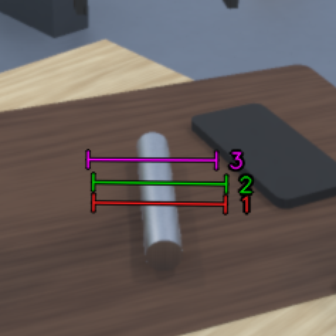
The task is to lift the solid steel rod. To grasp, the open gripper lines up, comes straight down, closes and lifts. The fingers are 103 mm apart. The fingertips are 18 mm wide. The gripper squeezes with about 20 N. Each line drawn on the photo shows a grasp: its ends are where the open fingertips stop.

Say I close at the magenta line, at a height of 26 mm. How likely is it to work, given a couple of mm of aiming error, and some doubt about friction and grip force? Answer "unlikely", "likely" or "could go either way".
unlikely
